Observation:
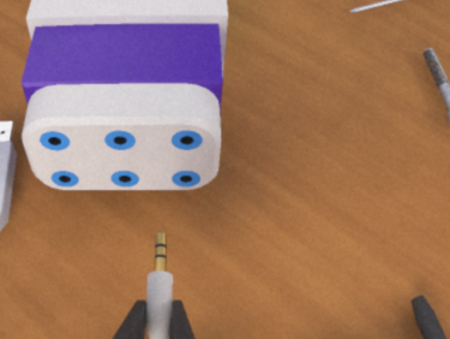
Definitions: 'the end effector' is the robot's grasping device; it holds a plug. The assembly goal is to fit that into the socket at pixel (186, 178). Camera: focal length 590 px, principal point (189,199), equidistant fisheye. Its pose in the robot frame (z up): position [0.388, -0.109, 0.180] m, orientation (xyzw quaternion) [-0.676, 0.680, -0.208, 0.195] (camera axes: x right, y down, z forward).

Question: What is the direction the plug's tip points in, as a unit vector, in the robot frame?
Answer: [1.00, -0.01, -0.01]
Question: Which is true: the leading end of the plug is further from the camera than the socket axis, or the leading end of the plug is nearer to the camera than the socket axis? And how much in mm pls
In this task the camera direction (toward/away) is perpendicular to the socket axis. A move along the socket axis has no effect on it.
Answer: 6 mm nearer
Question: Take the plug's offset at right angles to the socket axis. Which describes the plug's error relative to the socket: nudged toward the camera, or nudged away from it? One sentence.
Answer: It's nudged toward the camera.
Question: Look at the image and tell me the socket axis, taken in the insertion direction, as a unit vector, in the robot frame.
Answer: [1.00, 0.00, 0.00]
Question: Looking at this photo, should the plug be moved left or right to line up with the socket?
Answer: It should be moved right.
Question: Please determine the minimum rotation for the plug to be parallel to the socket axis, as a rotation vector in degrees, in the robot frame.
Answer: [0, -1, 1]
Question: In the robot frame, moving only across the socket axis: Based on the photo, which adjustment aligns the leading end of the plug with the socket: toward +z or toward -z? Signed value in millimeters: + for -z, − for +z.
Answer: 6
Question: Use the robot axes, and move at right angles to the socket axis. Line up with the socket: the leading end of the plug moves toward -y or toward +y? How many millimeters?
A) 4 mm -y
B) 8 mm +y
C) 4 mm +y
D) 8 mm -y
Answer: D
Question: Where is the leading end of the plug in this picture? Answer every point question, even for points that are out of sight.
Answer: (161,234)
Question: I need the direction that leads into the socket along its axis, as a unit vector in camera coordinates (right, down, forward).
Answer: [-0.01, -0.84, 0.55]
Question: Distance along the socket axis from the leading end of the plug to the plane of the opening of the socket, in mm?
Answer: 24 mm
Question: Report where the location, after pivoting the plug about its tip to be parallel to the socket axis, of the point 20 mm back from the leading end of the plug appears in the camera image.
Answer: (160,296)
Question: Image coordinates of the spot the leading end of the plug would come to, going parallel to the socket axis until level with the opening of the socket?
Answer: (162,167)
